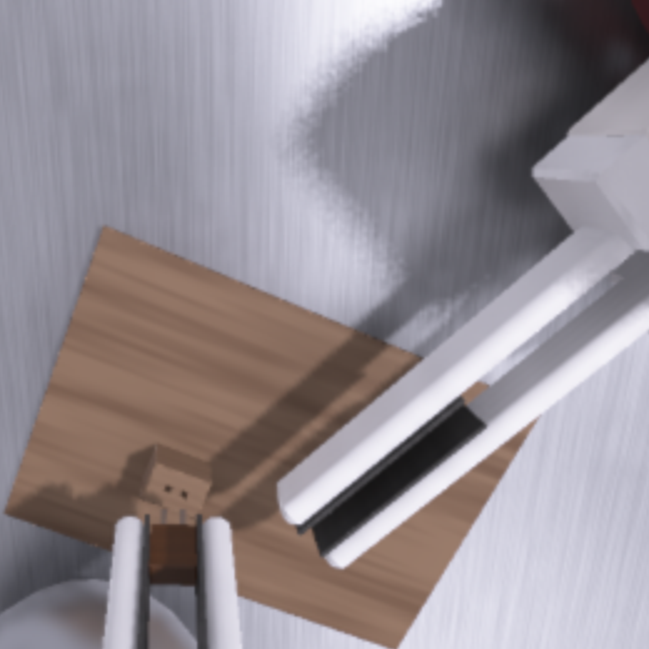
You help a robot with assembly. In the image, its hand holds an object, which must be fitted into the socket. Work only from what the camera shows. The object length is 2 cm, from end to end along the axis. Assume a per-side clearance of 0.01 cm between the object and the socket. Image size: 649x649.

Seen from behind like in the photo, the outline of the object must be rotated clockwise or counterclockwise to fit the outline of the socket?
clockwise

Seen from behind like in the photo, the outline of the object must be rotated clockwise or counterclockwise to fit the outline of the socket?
clockwise

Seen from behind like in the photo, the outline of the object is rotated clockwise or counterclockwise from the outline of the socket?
counterclockwise

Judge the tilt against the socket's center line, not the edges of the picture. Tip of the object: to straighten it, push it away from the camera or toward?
Away

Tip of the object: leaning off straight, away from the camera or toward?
Toward

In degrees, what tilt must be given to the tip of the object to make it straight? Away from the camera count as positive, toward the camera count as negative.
+8°

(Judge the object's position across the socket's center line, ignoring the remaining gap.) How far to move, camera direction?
1.0 mm away from the camera.
